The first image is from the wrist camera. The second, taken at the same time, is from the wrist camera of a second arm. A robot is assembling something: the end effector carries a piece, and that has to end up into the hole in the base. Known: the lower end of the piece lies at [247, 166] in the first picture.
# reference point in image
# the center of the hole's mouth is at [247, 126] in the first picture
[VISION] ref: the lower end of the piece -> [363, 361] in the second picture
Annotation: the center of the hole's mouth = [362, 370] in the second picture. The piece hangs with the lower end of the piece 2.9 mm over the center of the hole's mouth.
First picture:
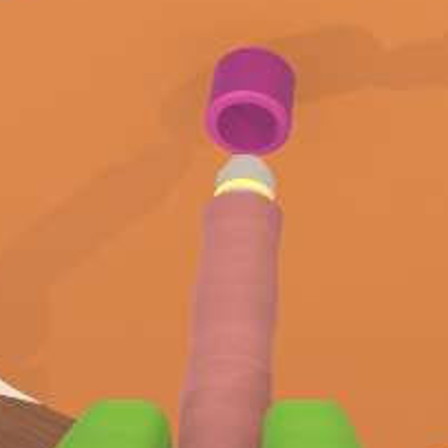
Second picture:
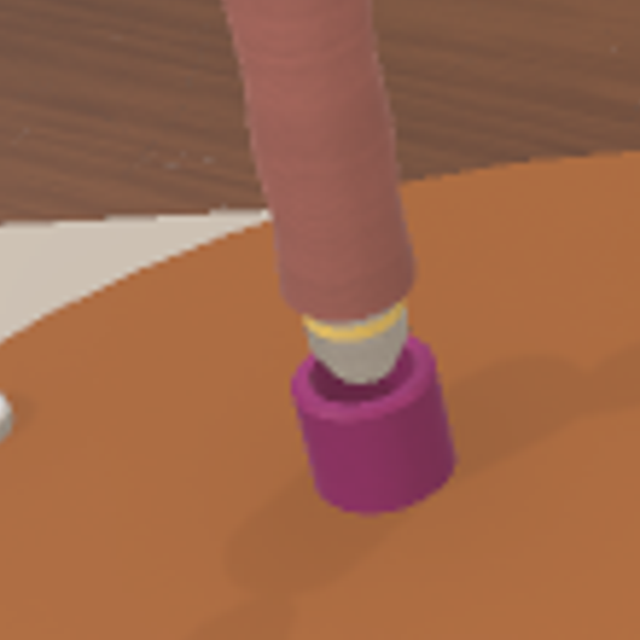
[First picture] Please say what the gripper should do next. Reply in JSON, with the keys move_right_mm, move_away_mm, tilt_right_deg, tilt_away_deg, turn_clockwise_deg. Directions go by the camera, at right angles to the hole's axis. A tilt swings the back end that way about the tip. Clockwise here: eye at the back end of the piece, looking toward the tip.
{"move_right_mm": -0.6, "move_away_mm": -3.1, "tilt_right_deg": -3, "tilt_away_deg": -5, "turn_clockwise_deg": 0}
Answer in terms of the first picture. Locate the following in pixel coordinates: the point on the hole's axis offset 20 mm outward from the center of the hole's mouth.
[226, 262]
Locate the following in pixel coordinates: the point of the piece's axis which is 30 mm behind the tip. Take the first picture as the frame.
[226, 412]
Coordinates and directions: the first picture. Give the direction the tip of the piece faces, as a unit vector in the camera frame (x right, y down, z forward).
[0.00, -0.77, 0.64]
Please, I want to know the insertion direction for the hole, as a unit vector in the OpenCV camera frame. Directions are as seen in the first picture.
[0.03, -0.70, 0.71]
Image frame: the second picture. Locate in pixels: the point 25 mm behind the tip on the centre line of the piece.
[305, 41]
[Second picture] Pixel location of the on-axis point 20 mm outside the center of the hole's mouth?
[301, 107]
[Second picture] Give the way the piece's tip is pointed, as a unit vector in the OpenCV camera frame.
[0.13, 0.76, 0.64]
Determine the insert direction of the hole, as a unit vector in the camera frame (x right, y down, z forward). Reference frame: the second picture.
[0.17, 0.81, 0.56]
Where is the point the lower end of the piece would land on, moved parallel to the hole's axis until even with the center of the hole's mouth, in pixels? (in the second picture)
[372, 398]
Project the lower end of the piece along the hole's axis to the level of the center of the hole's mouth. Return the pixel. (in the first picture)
[249, 148]
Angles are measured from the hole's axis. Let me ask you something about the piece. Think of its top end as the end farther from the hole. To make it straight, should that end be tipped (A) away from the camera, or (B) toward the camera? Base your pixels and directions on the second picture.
A
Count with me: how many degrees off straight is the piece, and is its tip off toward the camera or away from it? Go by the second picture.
6 degrees, away from the camera.
